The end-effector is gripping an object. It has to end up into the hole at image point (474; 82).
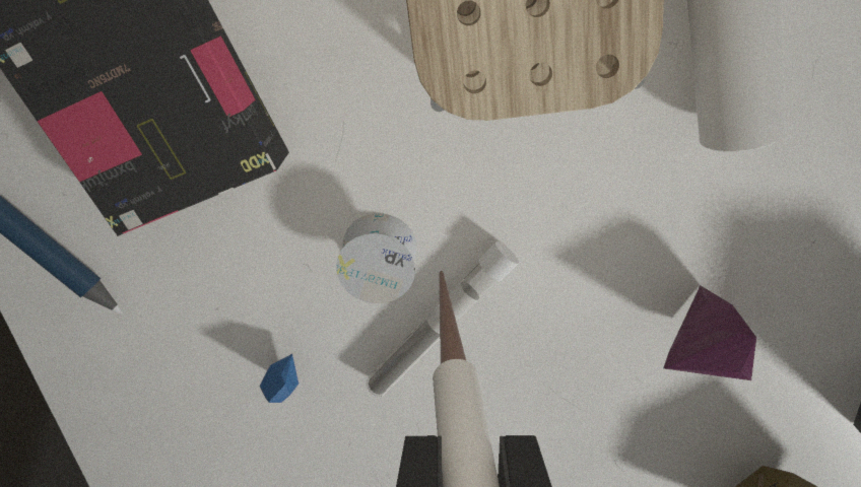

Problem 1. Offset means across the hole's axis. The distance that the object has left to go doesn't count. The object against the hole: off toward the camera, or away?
away
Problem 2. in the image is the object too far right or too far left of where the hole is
too far left
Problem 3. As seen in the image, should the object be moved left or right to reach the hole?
Right
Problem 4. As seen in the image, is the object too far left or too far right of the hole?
Too far left
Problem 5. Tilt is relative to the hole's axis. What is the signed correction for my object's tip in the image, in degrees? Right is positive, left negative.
3°
